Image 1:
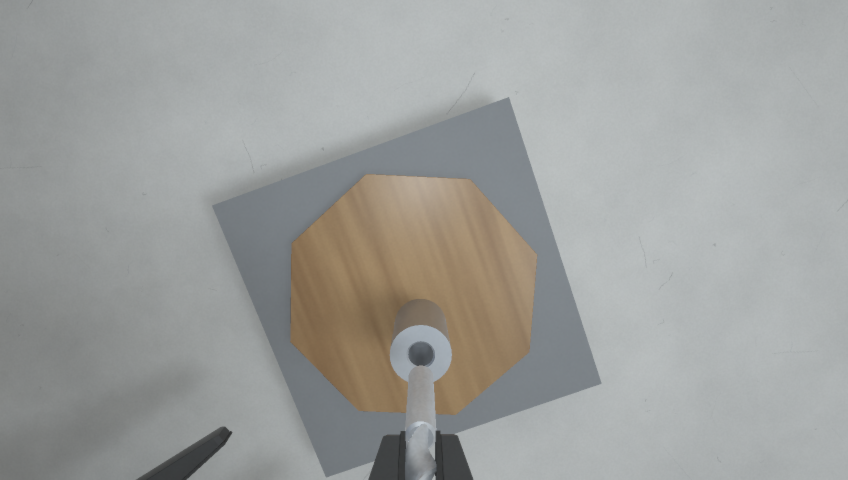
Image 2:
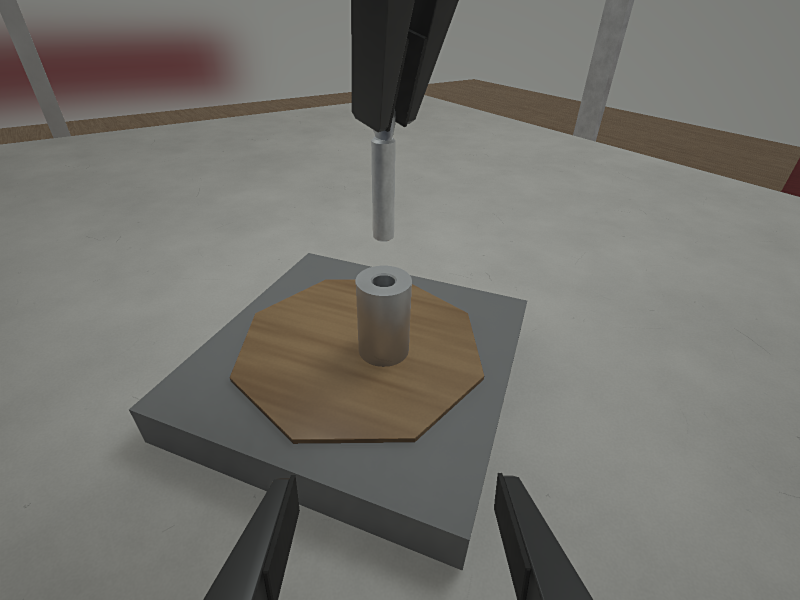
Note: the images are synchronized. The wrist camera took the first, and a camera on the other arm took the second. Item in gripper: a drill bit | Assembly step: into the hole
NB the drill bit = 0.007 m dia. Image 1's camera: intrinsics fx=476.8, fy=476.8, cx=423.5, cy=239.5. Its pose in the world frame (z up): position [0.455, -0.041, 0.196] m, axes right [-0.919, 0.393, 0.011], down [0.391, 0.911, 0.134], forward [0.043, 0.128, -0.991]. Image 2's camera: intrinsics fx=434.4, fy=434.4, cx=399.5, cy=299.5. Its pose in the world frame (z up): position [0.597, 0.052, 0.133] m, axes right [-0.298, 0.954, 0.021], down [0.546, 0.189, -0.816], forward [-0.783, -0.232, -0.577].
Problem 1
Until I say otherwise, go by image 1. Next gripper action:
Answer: It's lined up and straight, so slide it straight in.
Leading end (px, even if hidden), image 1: (420, 376)
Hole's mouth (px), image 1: (420, 355)
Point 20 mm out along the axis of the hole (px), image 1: (421, 382)
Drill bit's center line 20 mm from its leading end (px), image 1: (420, 411)
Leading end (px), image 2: (383, 237)
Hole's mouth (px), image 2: (383, 279)
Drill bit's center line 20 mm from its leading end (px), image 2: (383, 177)
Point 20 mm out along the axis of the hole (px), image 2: (383, 227)
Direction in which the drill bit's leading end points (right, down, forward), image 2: [-0.02, 0.81, 0.58]
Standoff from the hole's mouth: 16.3 mm
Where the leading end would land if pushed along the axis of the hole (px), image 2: (383, 279)
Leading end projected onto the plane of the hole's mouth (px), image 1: (420, 354)
